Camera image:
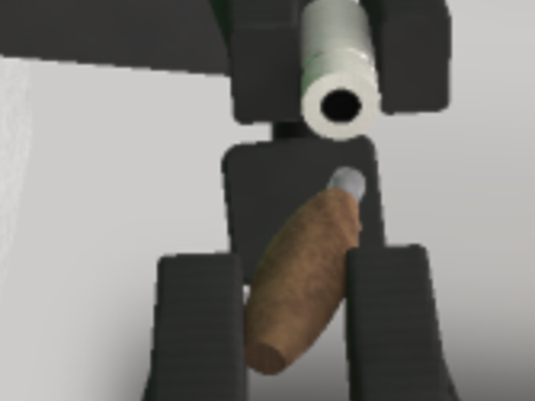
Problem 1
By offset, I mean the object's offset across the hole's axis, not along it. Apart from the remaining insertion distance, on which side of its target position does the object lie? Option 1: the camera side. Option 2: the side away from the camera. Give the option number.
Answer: 2

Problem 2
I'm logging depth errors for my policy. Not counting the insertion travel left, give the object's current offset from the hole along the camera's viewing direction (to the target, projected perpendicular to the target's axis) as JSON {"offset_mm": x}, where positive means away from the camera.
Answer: {"offset_mm": 4}

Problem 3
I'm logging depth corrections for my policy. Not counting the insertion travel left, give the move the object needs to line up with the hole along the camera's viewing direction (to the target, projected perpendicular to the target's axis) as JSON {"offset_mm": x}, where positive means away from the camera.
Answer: {"offset_mm": -4}

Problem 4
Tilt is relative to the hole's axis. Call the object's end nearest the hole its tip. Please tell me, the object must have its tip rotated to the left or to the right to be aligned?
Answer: To the left.

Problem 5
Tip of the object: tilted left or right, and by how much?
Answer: Right by 20°

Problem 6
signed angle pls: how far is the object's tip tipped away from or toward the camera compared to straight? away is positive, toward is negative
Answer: -2°

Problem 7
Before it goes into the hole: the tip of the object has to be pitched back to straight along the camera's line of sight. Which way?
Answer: Away from the lens

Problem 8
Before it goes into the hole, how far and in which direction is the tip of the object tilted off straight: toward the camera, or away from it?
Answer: 2° toward the camera
